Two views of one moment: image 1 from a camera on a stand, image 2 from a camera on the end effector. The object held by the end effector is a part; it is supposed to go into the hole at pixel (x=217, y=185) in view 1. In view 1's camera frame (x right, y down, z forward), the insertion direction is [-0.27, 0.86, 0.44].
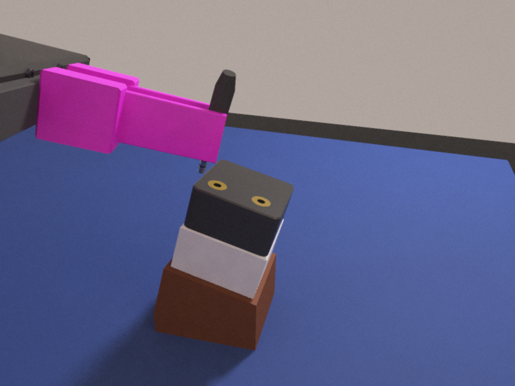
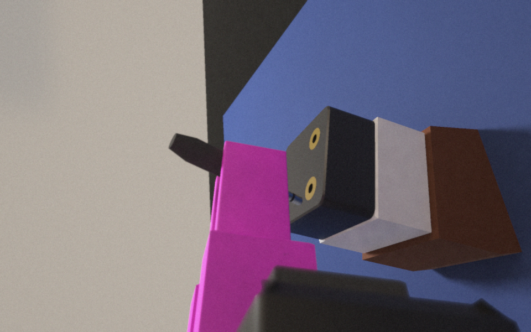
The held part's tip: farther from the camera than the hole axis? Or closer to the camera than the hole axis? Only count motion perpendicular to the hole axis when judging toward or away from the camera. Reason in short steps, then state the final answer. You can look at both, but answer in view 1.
View 1: tip at [200, 172], hole at [217, 185]
View 2: tip at [300, 201], hole at [310, 188]
Let g be the gap along the axis, d the offset away from view 1's camera, and s the offset to the right in view 1
s ≈ -9.8 mm
In view 1 it looks 4.2 mm out along the axis: 0.9 g + 0.44 d + 0.01 s = 4.2
In view 2 it looks 6.1 mm across the axis (down is positive): 0.63 d - 0.77 s = 6.1
Solving: g = 5.9 mm, d = -2.3 mm
=> Closer
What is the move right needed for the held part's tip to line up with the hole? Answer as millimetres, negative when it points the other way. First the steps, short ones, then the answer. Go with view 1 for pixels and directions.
Tip at [200, 172], hole at [217, 185]
Gap along the axis ≈ 5.9 mm
Pushed straight in, it lands at [198, 182]
Its miss has a component of 19.4 px left
Scale that way ≈ 1.97 px/mm
Offset = 19.4 / 1.97 = 9.8 mm
=> 9.8
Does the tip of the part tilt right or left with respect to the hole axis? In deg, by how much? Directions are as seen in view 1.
2° left
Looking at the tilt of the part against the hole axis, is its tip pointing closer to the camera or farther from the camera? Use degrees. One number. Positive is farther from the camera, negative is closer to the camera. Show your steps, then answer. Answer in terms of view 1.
If it were straight, the part would be seen about 65° from end-on
It's seen about 53° from end-on
Its back end leans 65 - 53 = 12° closer to the camera, so its tip points farther from the camera
=> 12
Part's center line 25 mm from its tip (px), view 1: [212, 131]
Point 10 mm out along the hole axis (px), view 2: [288, 182]
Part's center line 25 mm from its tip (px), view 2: [246, 176]
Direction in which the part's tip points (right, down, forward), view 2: [0.82, 0.41, 0.39]
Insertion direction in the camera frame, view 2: [0.93, 0.26, 0.26]
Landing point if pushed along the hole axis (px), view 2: [314, 205]
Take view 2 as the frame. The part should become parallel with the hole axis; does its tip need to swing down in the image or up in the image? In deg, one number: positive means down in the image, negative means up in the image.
-10
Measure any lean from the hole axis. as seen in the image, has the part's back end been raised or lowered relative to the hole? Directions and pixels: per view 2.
it's been raised.
